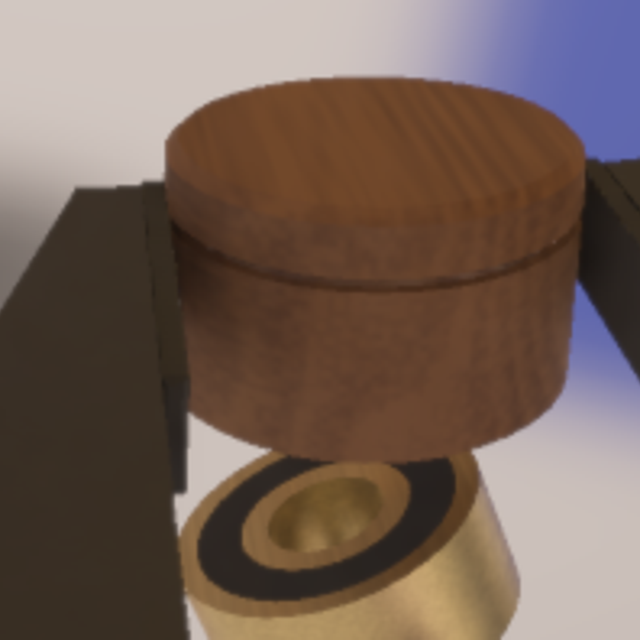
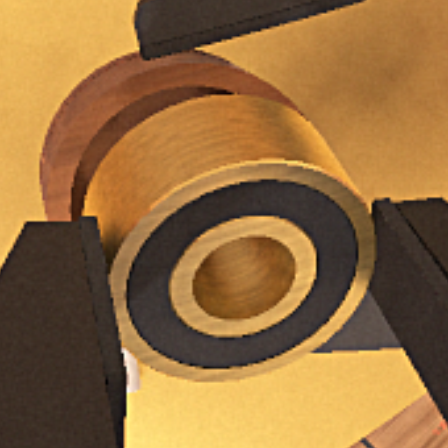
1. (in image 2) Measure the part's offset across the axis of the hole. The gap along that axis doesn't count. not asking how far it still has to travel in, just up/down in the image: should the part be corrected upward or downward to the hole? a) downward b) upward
a
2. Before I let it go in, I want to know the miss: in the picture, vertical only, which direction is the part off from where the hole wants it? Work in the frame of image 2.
Up
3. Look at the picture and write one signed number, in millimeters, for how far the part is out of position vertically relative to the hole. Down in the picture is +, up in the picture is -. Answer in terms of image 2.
-3 mm
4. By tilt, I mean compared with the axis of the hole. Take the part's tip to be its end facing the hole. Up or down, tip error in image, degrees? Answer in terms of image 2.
Up 20°
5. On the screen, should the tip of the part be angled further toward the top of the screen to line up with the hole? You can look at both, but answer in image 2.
No
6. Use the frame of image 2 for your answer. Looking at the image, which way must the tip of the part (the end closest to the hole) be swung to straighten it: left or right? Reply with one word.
right
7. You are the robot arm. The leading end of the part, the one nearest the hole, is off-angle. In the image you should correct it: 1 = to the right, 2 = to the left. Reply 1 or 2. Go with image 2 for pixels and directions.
1
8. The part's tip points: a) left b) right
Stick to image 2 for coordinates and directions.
a
